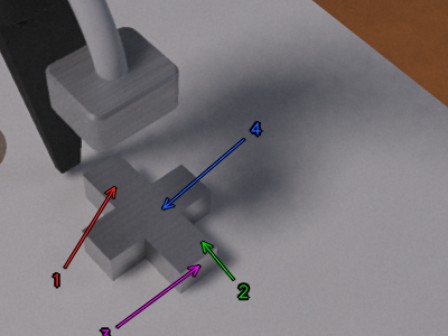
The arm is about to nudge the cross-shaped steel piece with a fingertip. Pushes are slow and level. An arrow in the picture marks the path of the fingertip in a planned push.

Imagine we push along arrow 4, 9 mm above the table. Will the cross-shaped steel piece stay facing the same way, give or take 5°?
Yes
